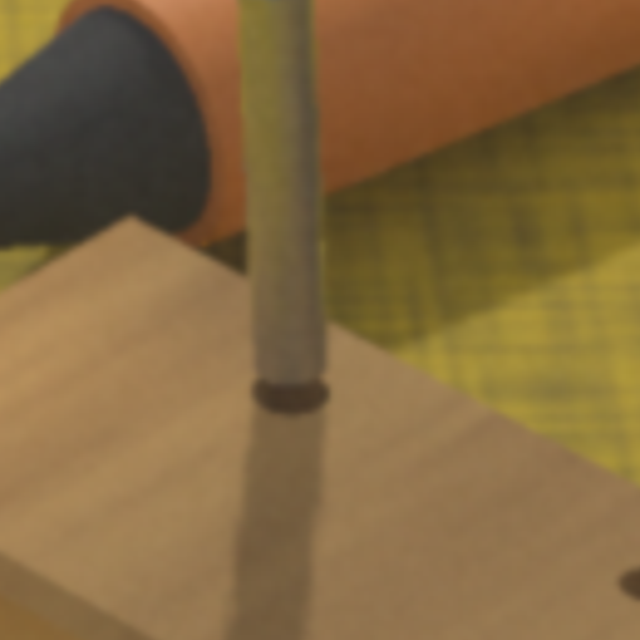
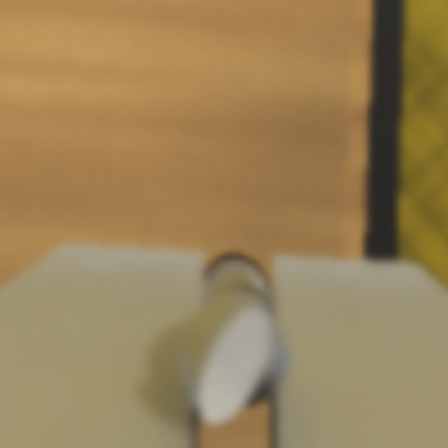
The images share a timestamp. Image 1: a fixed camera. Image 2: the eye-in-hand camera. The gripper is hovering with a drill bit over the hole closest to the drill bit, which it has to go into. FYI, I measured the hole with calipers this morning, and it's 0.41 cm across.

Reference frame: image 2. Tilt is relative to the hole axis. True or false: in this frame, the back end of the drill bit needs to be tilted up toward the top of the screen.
False
